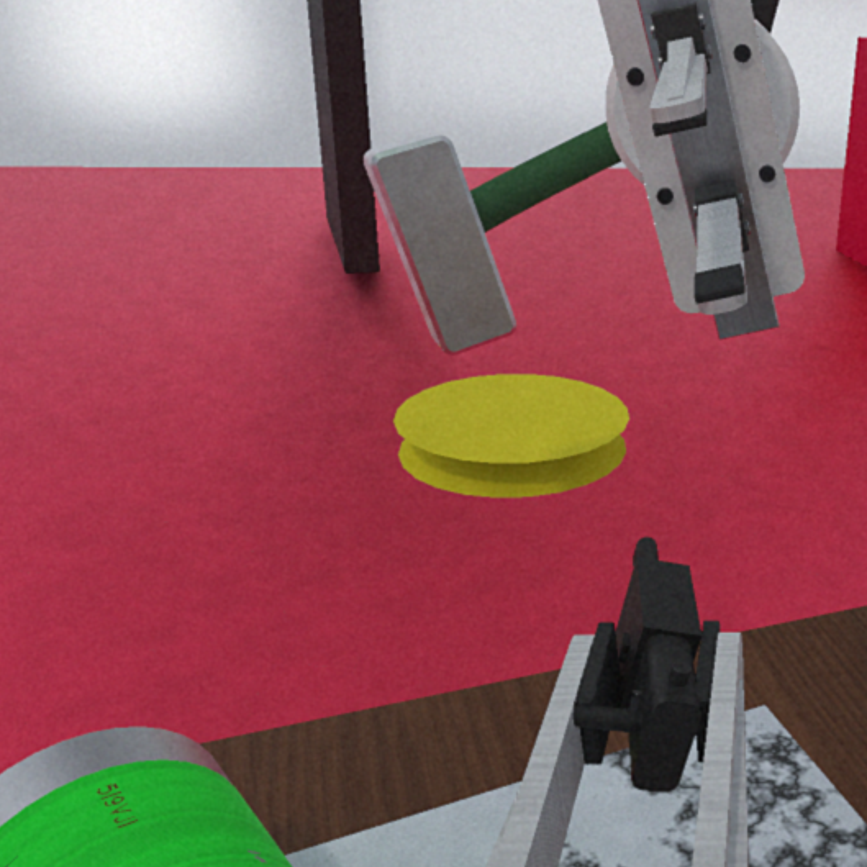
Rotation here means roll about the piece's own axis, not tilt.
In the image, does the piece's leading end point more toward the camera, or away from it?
away
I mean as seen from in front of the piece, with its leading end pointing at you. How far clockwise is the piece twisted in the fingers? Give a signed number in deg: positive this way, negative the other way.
-18.8
